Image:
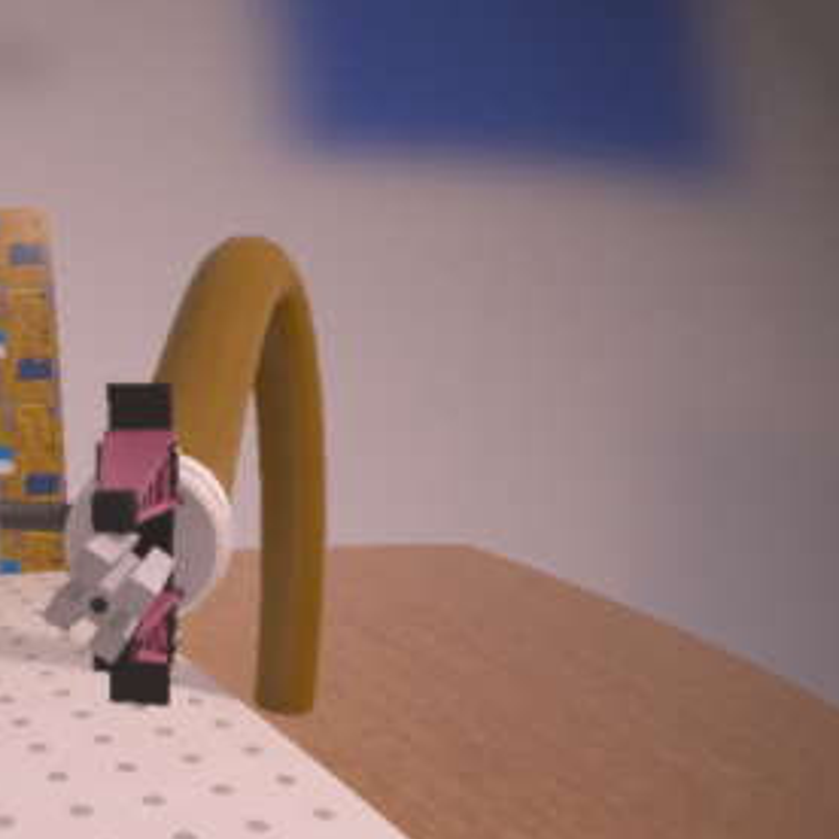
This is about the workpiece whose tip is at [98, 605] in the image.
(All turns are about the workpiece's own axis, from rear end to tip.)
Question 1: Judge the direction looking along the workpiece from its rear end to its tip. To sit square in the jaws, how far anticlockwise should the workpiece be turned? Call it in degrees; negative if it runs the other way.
-32
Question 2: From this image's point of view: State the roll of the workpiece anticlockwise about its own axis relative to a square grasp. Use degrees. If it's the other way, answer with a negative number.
-32
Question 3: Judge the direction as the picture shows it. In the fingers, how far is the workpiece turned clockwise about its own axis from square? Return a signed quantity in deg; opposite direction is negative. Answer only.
32
